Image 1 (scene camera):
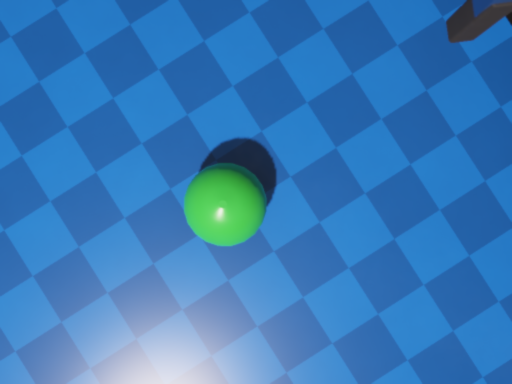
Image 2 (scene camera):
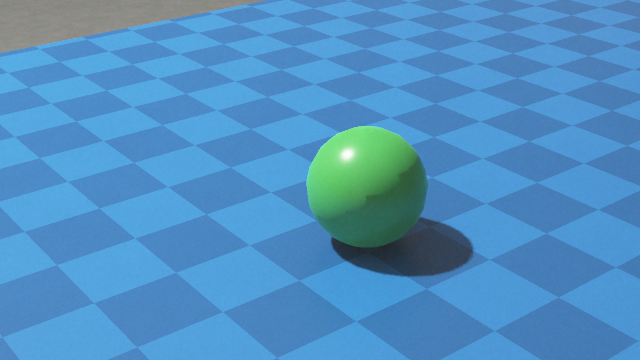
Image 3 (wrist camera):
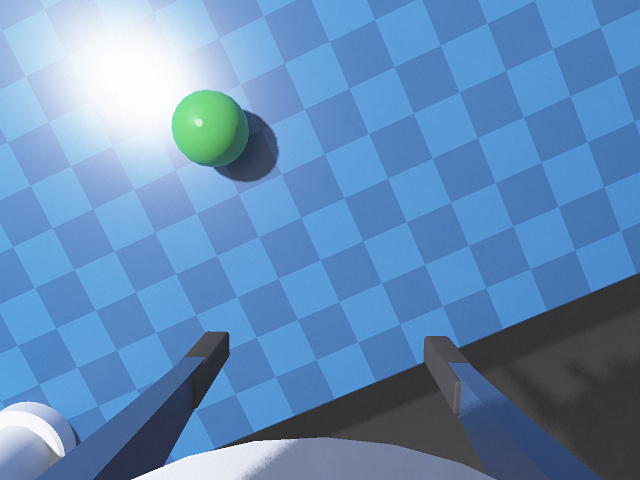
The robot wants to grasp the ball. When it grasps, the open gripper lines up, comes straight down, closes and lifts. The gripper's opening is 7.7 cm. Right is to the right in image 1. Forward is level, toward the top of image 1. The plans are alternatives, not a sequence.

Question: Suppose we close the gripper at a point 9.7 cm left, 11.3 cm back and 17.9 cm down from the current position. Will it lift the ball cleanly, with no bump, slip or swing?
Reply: Yes

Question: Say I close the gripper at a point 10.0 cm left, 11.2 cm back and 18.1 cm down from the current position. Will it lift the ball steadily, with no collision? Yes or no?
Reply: Yes

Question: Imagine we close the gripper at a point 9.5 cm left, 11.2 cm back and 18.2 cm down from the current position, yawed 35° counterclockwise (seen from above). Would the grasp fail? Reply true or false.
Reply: false
